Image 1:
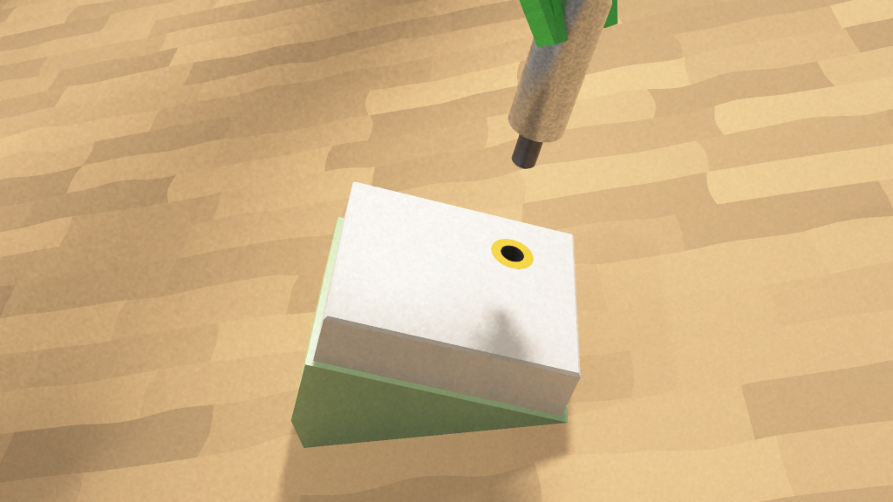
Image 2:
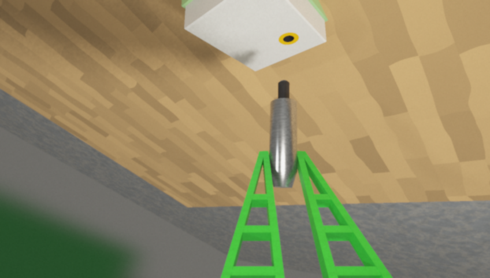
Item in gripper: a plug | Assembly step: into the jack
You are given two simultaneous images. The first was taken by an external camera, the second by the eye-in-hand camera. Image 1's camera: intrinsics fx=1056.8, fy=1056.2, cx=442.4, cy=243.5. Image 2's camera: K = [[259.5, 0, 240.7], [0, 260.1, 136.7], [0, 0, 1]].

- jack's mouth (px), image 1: (512, 253)
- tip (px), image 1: (522, 163)
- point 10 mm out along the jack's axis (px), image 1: (524, 222)
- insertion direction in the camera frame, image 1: [-0.25, 0.73, 0.63]
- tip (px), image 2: (283, 81)
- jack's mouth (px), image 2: (288, 38)
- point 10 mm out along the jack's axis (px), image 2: (289, 56)
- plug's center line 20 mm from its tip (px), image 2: (283, 121)
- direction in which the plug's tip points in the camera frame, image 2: [0.05, -0.97, 0.25]
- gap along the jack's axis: 26.2 mm
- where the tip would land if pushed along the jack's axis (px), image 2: (281, 34)
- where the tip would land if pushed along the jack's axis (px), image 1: (489, 250)
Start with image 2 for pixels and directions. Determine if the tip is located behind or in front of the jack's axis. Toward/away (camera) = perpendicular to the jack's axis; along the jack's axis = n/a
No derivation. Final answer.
in front
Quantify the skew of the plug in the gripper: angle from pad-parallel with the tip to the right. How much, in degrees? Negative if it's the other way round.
2.9
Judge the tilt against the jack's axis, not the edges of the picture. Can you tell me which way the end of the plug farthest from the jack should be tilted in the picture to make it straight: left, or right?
Right
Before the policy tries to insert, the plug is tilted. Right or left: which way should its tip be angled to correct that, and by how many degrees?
Left, 2.8 degrees
